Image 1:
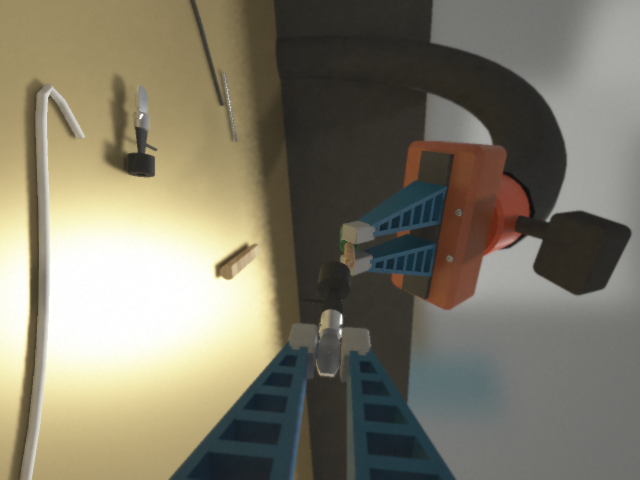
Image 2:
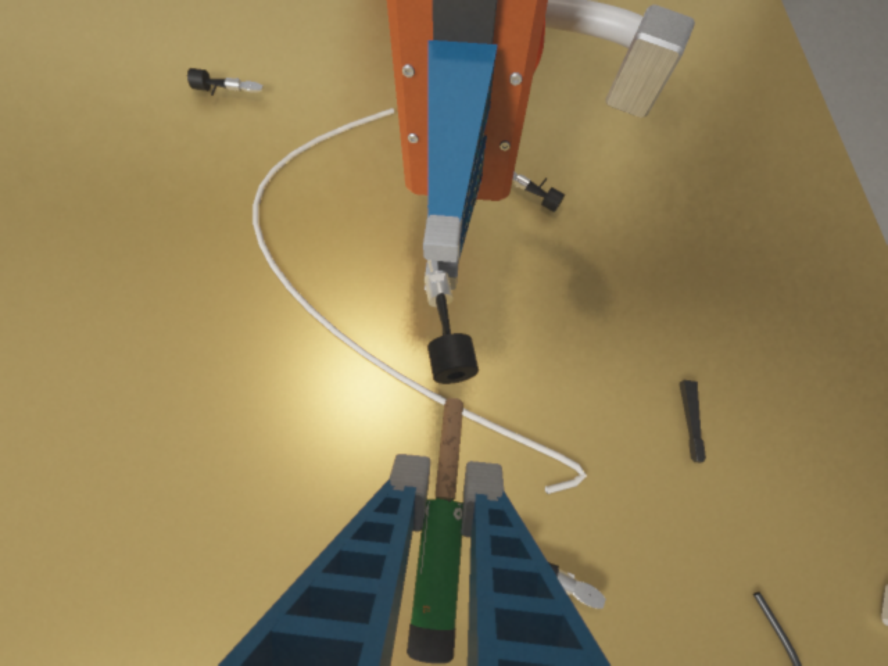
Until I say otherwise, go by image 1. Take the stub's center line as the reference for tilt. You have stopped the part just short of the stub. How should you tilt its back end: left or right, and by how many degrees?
Right, 2°

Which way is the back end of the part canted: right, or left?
It's canted left.

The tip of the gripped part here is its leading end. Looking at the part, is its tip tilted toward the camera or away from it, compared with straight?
toward

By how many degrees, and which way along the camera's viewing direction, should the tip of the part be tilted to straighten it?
16° away from the camera

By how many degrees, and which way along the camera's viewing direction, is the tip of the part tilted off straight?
16° toward the camera

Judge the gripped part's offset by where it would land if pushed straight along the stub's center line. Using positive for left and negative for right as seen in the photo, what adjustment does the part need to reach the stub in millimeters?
-7.6 mm

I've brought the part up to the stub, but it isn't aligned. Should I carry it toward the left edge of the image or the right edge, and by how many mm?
The right edge, 7.6 mm
